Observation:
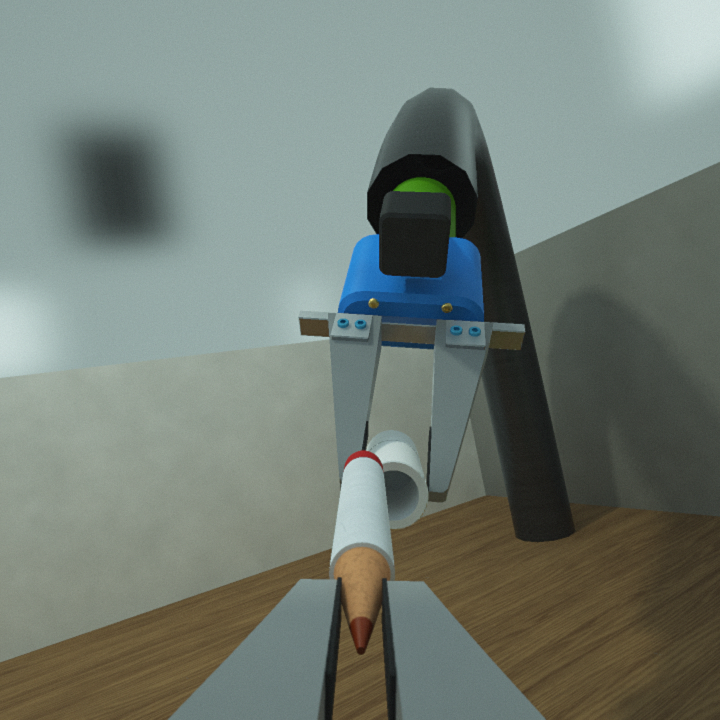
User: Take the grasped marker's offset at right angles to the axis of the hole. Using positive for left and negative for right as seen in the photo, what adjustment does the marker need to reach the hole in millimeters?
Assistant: -10 mm

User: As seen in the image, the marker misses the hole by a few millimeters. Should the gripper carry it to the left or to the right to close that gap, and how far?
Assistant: To the right, 10 mm

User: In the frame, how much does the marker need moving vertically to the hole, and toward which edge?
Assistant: 11 mm, toward the bottom edge

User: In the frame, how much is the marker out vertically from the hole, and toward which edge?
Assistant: 11 mm, toward the top edge

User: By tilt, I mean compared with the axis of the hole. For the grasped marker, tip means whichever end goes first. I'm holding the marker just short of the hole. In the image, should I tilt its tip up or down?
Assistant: Down

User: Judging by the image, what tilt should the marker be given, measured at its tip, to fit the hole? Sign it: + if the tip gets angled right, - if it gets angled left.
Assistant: 2°

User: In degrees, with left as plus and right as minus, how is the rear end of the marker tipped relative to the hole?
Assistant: -2°

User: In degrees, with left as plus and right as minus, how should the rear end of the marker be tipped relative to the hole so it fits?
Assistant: +2°
